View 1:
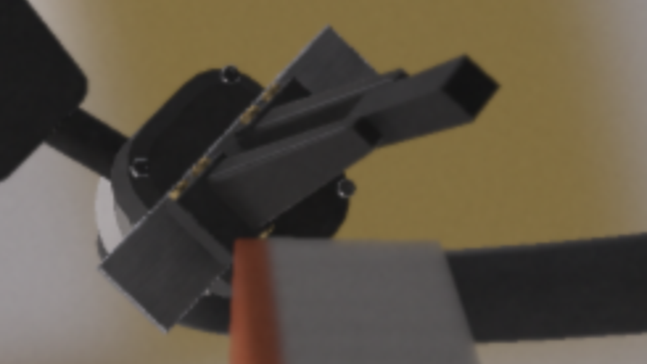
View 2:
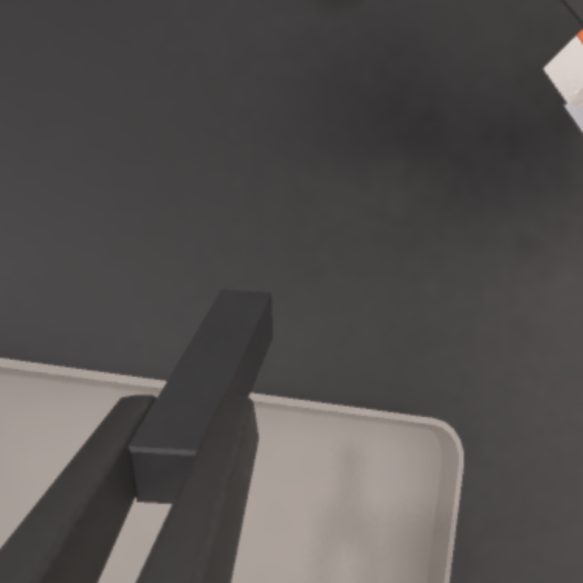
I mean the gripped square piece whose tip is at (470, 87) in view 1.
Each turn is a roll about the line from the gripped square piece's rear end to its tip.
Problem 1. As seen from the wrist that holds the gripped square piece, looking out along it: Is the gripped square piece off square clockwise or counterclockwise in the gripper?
clockwise
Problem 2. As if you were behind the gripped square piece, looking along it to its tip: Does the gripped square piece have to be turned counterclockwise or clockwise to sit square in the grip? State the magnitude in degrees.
4° counterclockwise
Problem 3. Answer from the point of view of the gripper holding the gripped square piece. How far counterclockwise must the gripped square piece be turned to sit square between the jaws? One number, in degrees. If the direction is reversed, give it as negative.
4
